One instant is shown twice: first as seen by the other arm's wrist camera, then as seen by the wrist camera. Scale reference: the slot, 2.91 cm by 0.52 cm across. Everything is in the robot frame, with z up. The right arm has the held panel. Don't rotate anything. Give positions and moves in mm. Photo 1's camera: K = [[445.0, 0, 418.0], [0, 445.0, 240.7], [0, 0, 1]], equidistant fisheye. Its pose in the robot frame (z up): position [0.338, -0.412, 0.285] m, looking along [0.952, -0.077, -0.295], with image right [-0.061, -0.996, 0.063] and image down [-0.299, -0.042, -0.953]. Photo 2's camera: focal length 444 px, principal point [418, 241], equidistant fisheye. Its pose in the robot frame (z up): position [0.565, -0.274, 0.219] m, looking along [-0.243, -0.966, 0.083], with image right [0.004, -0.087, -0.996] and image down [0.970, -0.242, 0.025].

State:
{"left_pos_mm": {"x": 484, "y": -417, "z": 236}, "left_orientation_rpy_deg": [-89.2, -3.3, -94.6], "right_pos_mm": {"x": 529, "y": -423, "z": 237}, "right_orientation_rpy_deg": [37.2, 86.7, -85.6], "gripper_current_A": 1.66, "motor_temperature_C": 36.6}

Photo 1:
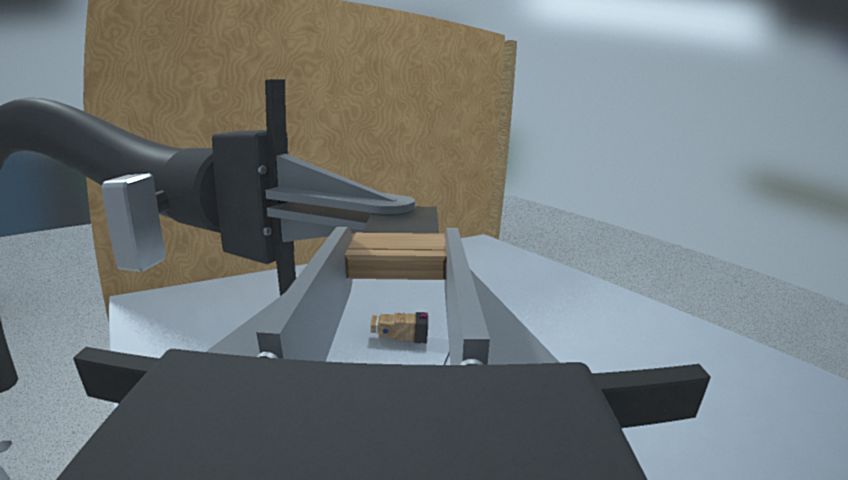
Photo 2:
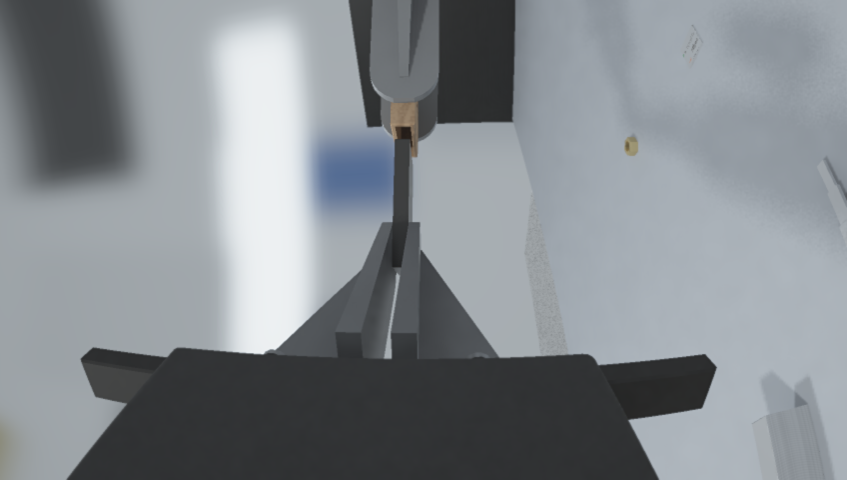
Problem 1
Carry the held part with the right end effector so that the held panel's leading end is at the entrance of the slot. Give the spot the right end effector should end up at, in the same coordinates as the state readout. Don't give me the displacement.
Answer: {"x": 525, "y": -423, "z": 237}
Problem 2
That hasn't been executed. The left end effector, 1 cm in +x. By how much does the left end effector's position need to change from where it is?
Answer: {"x": 10, "y": 0, "z": 0}
